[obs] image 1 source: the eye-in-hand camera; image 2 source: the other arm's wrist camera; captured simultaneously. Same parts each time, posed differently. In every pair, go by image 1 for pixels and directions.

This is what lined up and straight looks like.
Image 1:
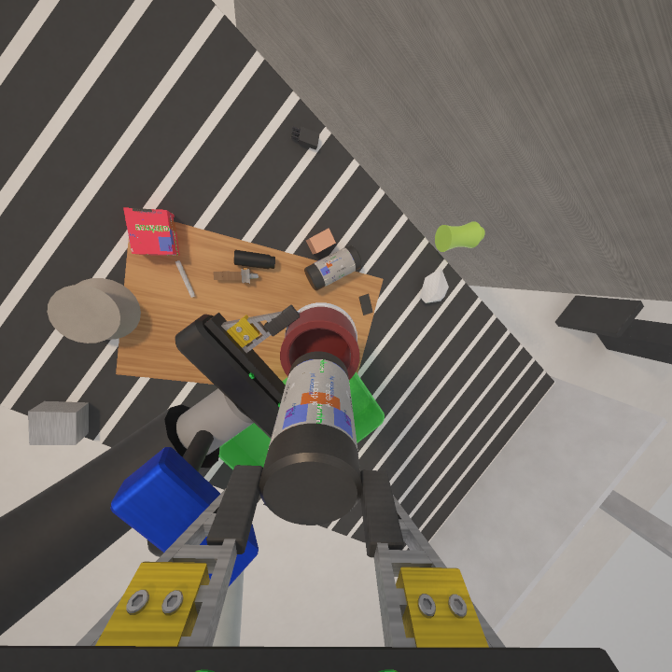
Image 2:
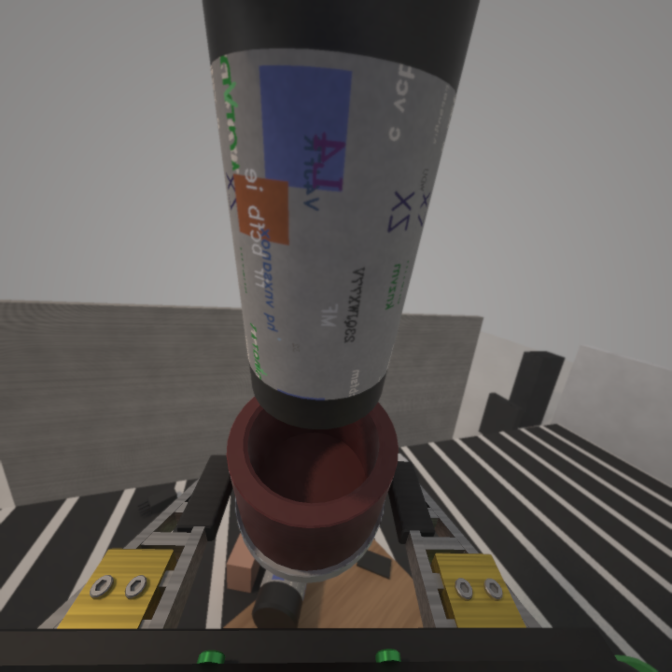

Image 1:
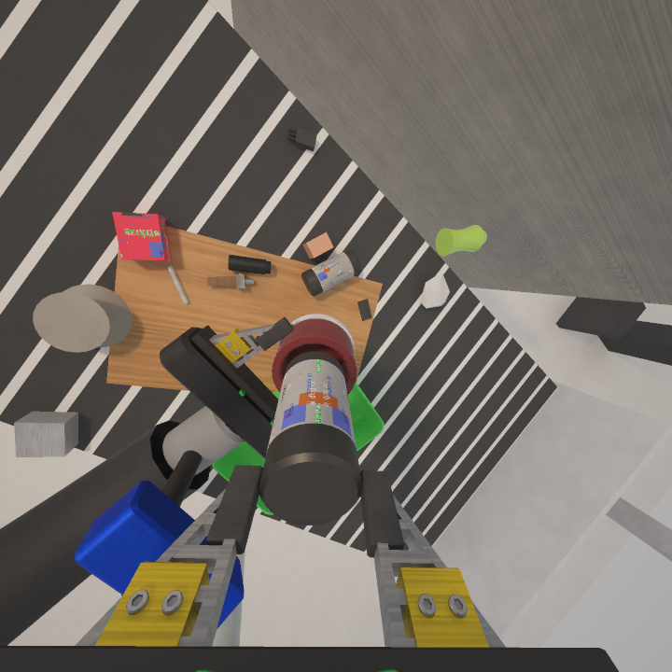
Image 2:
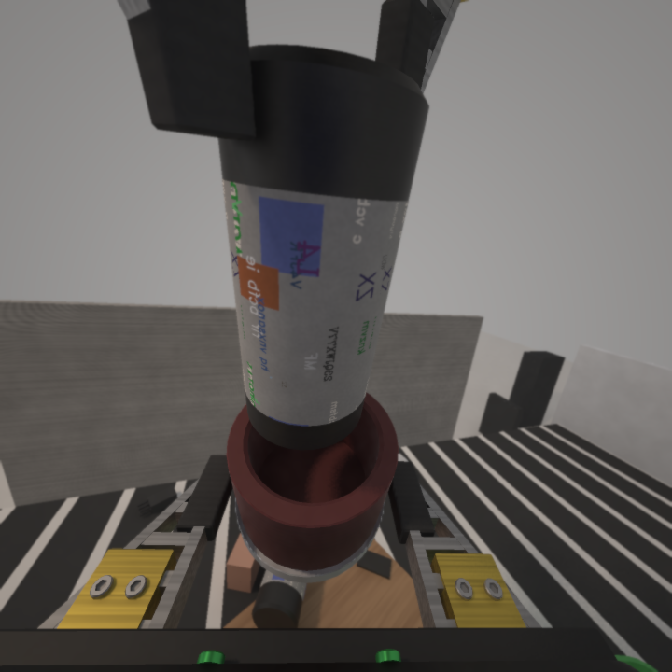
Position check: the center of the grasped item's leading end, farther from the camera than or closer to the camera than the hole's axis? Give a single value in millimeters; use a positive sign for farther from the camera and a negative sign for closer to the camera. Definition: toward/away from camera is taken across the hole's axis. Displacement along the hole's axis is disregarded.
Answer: -5.1
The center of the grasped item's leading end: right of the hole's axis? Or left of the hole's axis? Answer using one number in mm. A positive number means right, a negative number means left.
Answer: 0.1
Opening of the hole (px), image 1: (314, 374)
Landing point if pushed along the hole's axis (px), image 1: (315, 368)

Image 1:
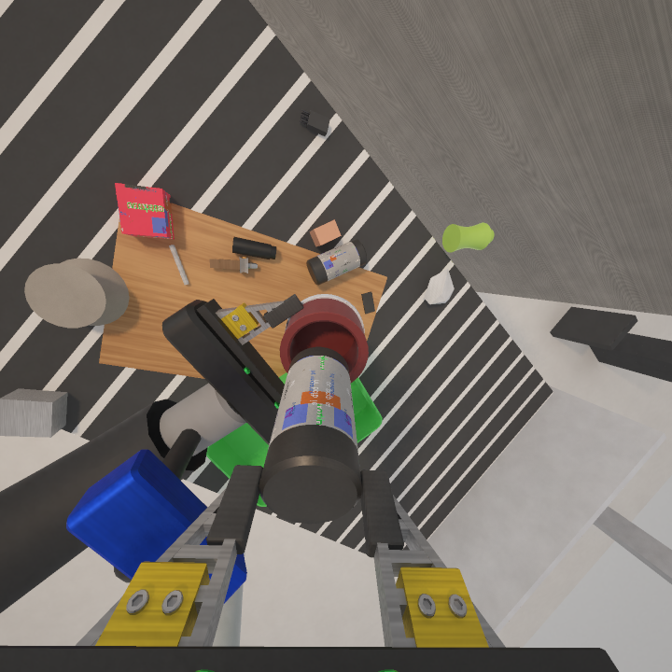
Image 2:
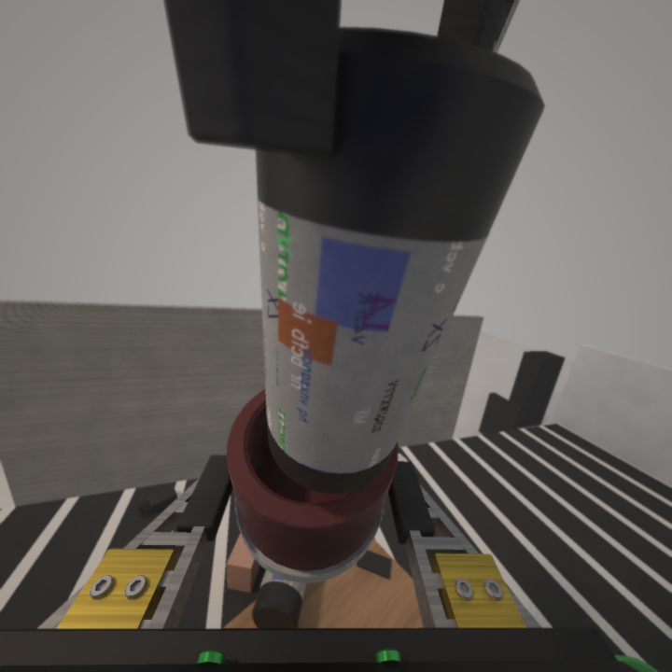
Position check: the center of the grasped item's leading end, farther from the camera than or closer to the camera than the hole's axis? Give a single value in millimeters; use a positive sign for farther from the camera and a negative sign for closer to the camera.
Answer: 7.7
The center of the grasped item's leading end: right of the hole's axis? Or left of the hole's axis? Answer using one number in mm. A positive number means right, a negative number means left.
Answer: -2.7
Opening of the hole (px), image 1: (324, 354)
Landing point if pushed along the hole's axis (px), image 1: (319, 364)
